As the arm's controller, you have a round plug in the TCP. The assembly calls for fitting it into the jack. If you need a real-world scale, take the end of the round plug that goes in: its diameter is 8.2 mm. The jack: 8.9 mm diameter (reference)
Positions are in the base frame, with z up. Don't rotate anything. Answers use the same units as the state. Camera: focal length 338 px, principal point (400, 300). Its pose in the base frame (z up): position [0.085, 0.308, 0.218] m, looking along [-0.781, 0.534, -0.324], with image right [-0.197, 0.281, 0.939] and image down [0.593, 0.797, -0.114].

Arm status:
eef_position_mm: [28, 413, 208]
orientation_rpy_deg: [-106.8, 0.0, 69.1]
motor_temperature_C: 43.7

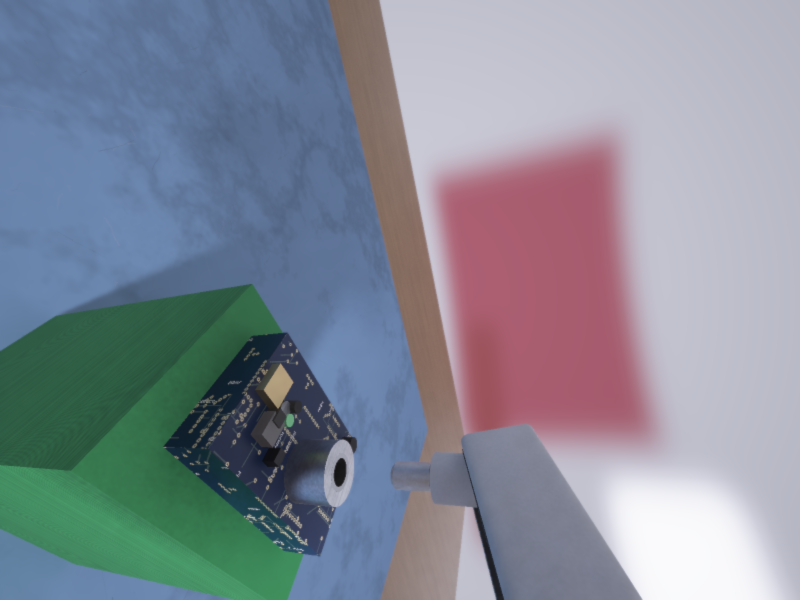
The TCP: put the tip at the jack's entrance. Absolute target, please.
[28, 413, 188]
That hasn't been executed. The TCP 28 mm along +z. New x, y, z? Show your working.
Now at [28, 413, 208]
Move by [0, 0, 28]
x: 28 + 0 = 28
y: 413 + 0 = 413
z: 208 + 28 = 236
Answer: [28, 413, 236]
